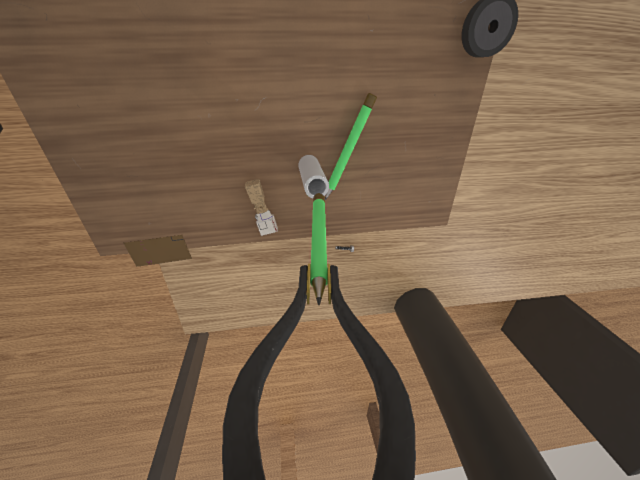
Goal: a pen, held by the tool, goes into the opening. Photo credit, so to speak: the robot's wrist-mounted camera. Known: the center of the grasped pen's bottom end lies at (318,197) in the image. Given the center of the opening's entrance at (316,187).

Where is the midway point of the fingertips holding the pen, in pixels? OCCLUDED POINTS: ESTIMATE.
(318,269)
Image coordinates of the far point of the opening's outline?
(319,195)
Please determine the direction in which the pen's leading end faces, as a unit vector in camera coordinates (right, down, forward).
[0.00, -0.58, 0.82]
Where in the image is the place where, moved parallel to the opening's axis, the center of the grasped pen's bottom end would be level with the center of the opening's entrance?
(316,192)
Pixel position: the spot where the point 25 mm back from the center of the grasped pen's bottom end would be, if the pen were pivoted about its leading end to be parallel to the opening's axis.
(323,210)
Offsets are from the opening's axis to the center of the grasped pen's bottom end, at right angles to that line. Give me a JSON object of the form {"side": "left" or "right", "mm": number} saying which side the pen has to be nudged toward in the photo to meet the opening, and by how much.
{"side": "right", "mm": 1.5}
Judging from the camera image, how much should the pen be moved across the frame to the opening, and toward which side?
1.5 mm toward the right
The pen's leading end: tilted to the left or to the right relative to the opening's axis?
right
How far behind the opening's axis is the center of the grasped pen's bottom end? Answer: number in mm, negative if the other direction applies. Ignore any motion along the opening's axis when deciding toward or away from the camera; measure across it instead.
4.3
